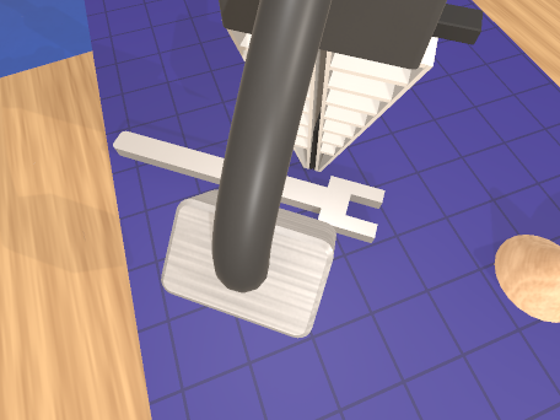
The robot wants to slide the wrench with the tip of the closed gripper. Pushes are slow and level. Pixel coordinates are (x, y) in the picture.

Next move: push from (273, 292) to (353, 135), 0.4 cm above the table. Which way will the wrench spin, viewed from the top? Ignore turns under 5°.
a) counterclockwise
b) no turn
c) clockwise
a

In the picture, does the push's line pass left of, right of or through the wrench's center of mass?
Right of it

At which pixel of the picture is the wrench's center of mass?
(253, 180)
